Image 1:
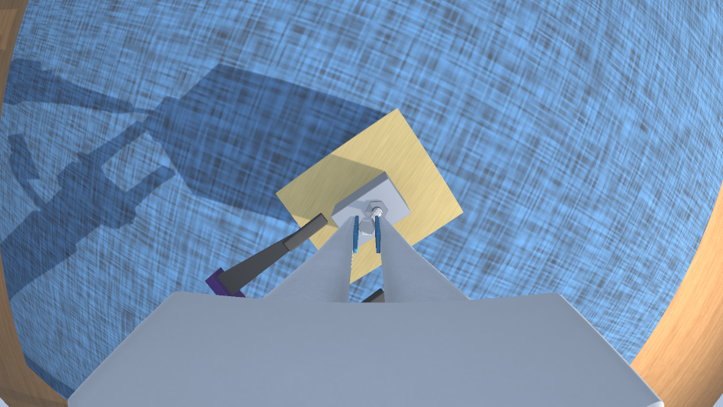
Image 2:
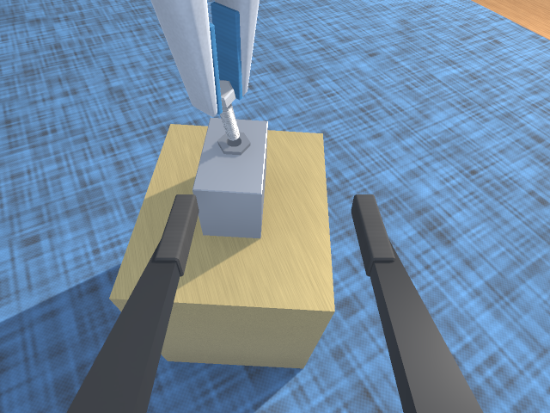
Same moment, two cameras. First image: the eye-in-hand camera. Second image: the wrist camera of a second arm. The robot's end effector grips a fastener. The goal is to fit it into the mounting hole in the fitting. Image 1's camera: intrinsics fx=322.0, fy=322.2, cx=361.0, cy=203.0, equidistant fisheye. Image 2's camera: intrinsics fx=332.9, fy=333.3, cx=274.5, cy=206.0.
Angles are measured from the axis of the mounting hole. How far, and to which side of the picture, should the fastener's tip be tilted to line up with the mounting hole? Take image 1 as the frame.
15° to the left
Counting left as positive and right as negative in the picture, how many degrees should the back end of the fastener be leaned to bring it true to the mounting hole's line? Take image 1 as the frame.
-15°
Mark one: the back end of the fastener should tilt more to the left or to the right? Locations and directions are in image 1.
right
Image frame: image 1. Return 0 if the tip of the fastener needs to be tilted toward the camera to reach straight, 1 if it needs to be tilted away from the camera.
1
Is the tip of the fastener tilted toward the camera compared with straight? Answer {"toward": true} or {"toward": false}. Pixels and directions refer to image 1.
{"toward": true}
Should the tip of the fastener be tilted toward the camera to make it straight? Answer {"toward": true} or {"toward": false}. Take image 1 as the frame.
{"toward": false}
